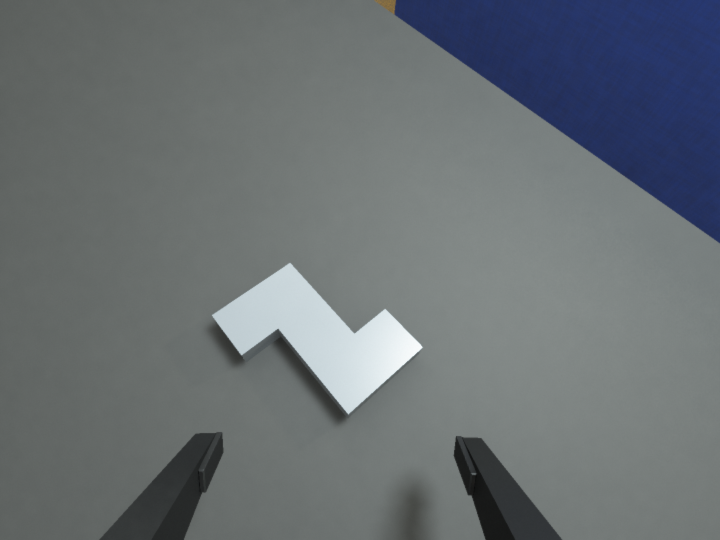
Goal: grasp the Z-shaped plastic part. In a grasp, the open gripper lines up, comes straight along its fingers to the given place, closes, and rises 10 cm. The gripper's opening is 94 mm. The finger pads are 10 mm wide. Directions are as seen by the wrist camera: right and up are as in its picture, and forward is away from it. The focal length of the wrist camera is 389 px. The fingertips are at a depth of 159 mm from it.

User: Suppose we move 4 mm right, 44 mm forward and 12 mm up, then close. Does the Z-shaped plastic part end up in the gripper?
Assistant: No

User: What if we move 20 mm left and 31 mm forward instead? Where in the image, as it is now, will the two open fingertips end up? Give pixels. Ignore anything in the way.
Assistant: (205, 413) and (399, 416)

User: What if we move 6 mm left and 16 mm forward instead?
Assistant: (222, 425) and (432, 429)

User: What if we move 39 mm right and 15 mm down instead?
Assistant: (319, 478) and (548, 481)
